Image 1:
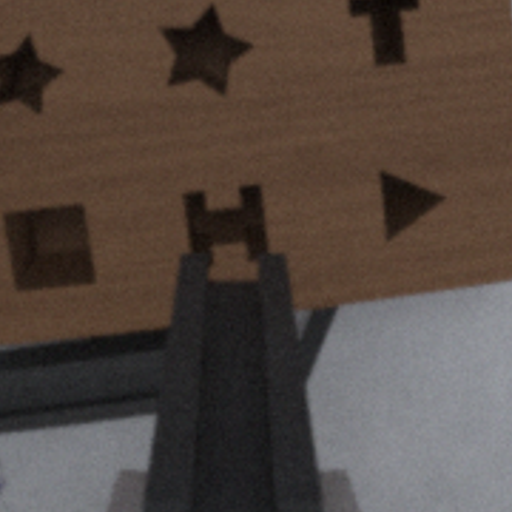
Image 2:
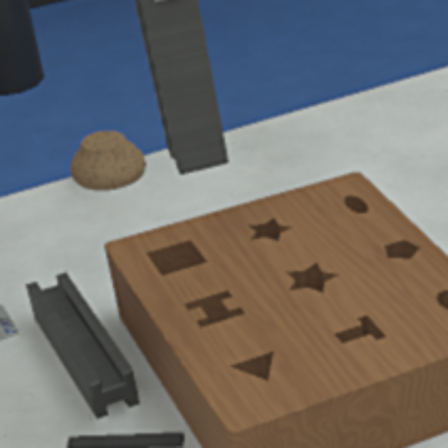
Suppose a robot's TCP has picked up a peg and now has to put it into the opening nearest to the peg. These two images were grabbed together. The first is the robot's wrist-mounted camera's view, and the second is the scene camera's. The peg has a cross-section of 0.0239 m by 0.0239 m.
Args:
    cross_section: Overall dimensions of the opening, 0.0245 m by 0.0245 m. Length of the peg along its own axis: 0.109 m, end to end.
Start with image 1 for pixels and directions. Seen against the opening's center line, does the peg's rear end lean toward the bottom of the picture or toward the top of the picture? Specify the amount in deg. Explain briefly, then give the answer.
Leading end at [233, 300]
50 mm back along its center line: [233, 395]
If it were straight, that would be at [238, 383]
The difference has a component of 11.3 px toward the bottom of the picture
At about 4.9 px/mm, that's 11.3 / 4.9 = 2.3 mm
Its rear end leans asin(2.3 / 50) = 3° that way, so its leading end points toward the top of the picture
Final answer: down, 3°

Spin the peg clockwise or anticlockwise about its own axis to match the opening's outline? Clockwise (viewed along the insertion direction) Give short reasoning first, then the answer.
Across its leading end, its midline runs from [186, 300] to [279, 300]
Matched to the opening, that would run from [187, 305] to [279, 295]
So it's rolled about 7° clockwise
Final answer: anticlockwise

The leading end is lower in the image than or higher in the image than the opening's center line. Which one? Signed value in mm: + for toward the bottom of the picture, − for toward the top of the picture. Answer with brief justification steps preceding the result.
Leading end at [233, 300], opening at [226, 226]
Gap along the axis ≈ 85.3 mm
Pushed straight in, it lands at [227, 214]
Its miss has a component of 11.6 px toward the top of the picture
Scale that way ≈ 3.12 px/mm
Offset = 11.6 / 3.12 = 3.7 mm
Final answer: -3.7
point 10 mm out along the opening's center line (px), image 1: [226, 234]
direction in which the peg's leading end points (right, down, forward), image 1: [0.00, -0.23, 0.97]
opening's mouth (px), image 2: [214, 308]
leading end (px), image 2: [199, 159]
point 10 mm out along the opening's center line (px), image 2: [211, 292]
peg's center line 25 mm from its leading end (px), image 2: [188, 111]
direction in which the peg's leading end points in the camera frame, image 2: [0.06, 0.77, 0.63]
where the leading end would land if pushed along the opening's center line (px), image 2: [221, 307]
